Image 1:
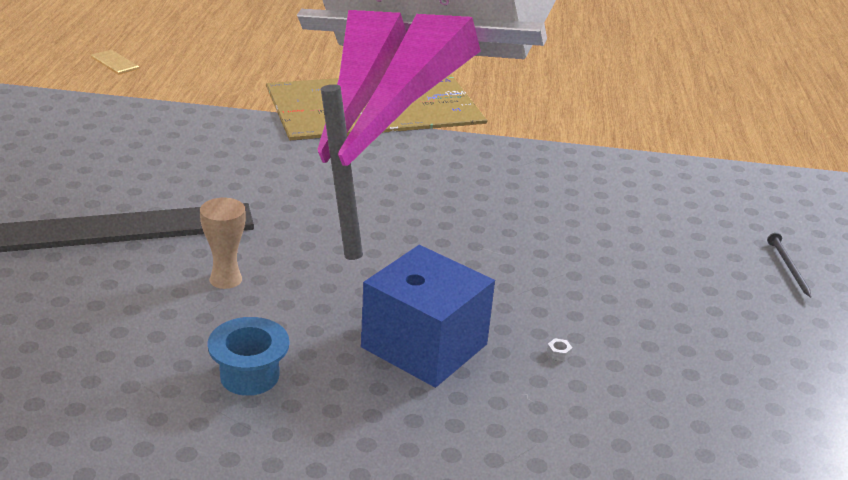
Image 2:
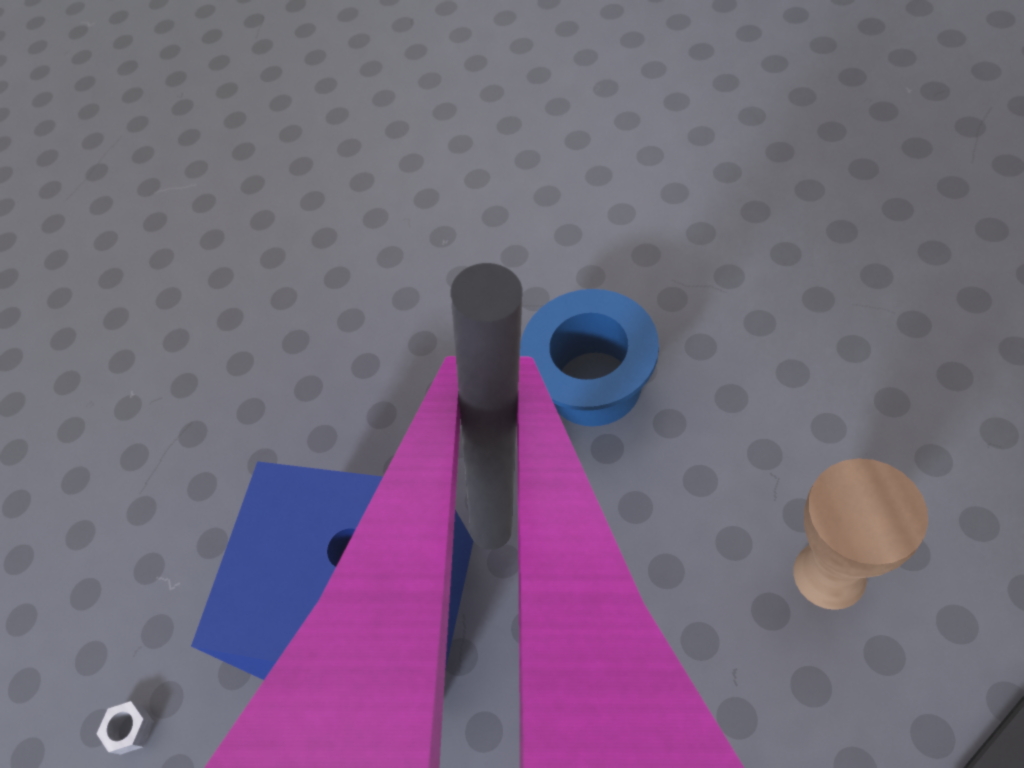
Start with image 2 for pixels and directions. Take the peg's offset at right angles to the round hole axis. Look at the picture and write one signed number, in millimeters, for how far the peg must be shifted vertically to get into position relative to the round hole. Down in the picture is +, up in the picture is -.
+1.3 mm

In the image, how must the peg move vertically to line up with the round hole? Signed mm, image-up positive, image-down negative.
-1.3 mm

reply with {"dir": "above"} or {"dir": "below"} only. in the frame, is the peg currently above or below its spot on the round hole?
{"dir": "above"}

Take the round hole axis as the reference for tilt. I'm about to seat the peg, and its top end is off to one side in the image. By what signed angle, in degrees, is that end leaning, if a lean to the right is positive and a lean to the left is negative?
10°

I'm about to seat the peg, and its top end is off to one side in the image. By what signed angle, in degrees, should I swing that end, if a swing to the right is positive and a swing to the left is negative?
-10°

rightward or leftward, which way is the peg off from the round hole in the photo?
rightward

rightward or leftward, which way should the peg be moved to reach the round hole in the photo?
leftward
